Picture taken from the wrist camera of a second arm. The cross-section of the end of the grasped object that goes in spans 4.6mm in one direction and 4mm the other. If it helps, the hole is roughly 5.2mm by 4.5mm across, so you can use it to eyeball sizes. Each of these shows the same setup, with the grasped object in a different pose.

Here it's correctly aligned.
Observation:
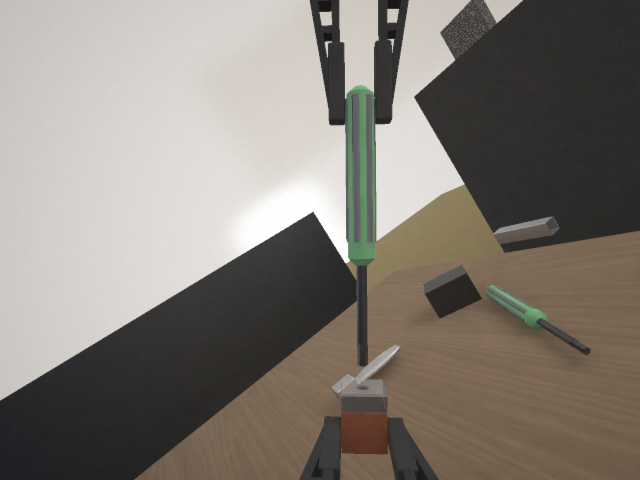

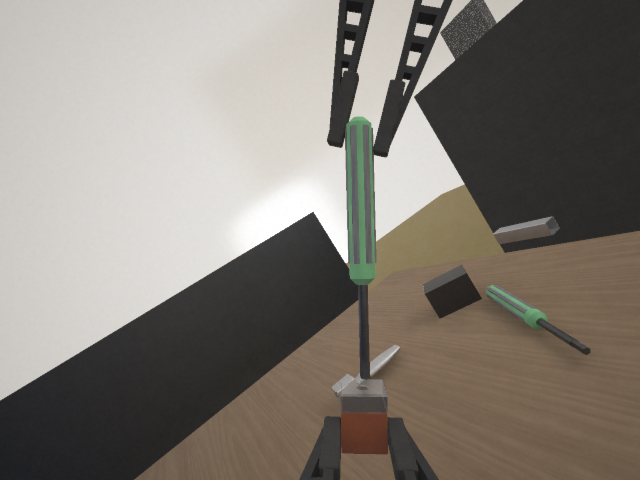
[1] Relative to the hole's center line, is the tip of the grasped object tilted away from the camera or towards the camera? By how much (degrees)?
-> 0°
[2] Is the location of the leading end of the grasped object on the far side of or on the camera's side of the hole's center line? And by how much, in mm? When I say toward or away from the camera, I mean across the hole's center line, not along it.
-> Far side, 10 mm
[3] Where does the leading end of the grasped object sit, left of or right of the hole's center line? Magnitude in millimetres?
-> Right, 1 mm
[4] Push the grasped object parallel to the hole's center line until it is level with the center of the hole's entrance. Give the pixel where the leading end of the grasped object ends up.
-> [365, 378]

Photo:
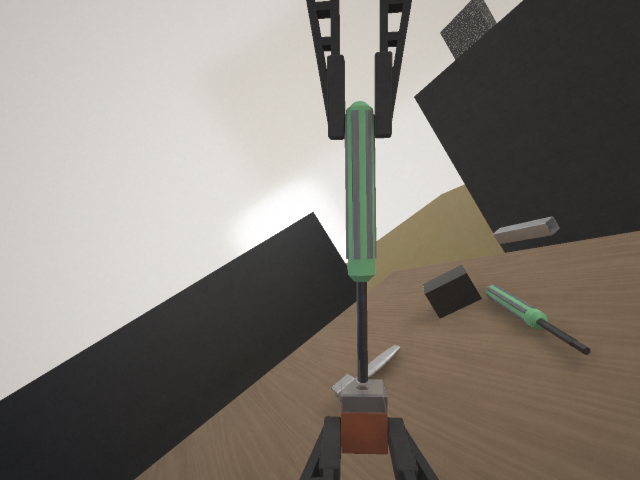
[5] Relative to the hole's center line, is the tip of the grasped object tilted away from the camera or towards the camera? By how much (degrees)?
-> 0°
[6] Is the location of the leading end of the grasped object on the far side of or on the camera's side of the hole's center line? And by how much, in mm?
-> 0 mm
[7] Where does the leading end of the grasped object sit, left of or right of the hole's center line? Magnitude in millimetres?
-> 0 mm
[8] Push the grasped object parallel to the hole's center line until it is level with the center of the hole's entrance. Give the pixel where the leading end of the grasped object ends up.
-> [362, 387]

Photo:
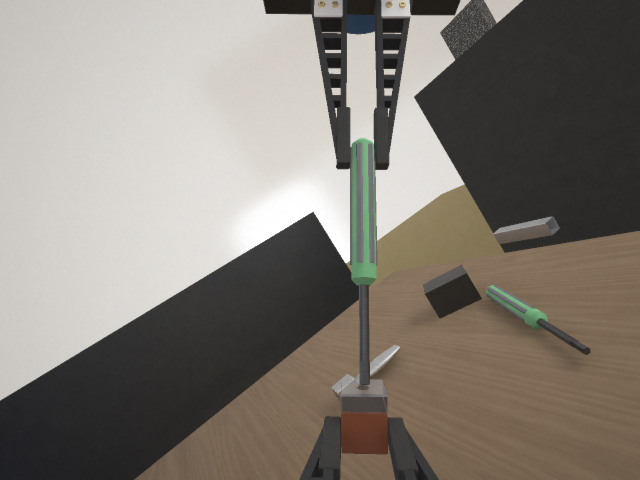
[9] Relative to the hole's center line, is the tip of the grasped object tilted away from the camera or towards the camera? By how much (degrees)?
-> Towards, 16°
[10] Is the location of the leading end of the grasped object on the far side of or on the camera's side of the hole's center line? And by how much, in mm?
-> Far side, 1 mm
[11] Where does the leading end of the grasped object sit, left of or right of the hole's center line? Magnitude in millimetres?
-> Right, 1 mm
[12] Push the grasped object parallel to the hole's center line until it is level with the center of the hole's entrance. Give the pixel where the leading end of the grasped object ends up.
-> [364, 386]

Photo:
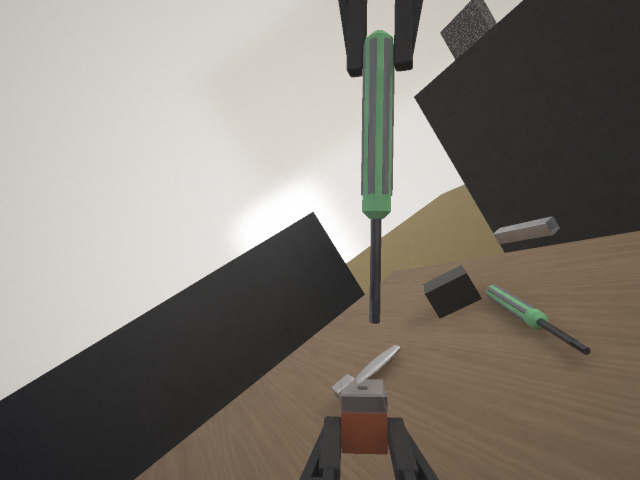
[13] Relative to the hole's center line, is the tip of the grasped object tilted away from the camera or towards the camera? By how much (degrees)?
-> 0°
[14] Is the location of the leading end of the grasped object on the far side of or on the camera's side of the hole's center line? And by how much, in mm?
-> Camera's side, 5 mm
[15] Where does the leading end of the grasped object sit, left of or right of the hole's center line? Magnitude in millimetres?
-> Right, 5 mm
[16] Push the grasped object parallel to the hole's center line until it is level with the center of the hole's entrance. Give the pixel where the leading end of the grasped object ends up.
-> [375, 393]

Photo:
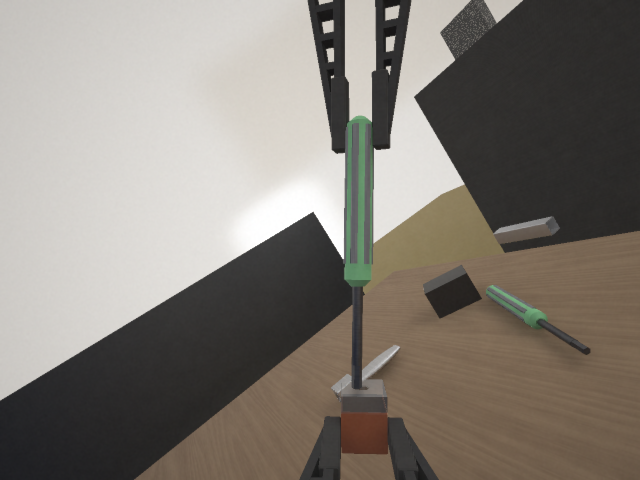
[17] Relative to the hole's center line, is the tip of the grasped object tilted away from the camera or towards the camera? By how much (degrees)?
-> Towards, 5°
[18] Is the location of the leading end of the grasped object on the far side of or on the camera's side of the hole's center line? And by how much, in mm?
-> Camera's side, 1 mm
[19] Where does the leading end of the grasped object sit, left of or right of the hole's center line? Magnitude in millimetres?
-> Left, 3 mm
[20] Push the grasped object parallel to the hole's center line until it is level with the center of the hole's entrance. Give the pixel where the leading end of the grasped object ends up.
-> [356, 388]

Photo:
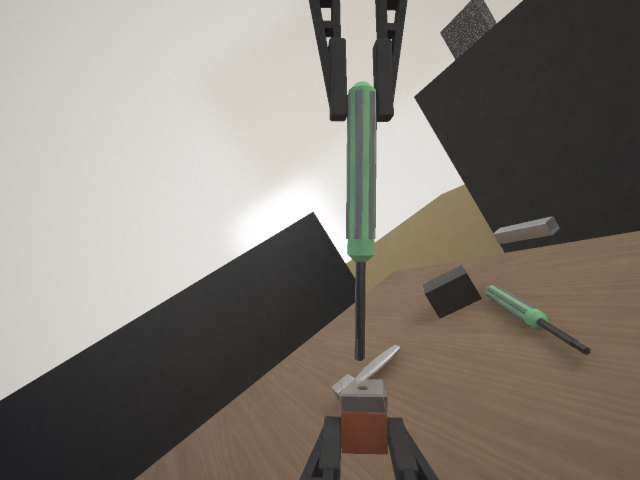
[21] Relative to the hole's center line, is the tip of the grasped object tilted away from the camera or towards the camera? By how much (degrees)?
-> Away, 1°
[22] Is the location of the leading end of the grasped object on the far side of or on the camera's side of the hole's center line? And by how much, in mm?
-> Far side, 3 mm
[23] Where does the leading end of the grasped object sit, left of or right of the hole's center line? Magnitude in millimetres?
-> Left, 1 mm
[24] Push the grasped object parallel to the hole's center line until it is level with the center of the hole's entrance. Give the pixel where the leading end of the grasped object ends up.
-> [359, 384]

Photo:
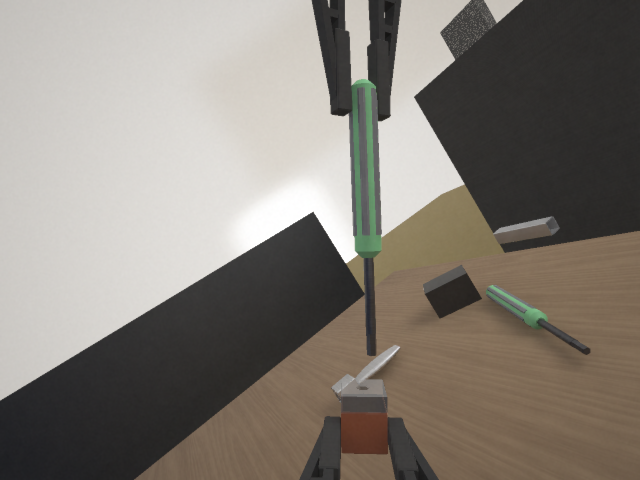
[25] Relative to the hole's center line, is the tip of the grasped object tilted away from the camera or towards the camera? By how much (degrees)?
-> Away, 2°
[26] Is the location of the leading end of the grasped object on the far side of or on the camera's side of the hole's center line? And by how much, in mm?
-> Far side, 4 mm
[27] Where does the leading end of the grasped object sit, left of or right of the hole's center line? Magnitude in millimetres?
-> Right, 4 mm
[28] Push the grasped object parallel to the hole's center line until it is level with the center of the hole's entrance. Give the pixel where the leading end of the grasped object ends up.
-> [372, 383]
